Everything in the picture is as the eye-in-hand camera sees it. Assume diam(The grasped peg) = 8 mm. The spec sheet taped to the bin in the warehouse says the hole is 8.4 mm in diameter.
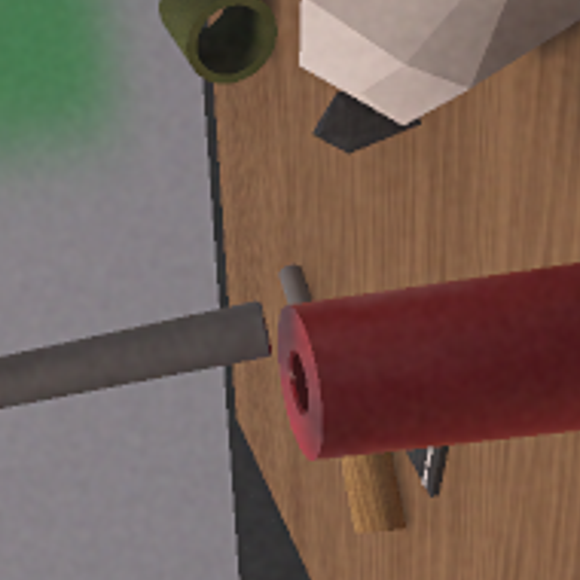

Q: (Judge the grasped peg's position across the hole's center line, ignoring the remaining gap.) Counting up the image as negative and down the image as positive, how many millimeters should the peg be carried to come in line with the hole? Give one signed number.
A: +8.0 mm

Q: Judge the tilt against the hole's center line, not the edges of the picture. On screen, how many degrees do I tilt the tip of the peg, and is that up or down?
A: 4°, down

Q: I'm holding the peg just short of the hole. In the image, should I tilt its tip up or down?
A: Down

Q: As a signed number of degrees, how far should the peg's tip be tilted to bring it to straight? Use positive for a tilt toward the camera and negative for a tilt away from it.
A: -10°
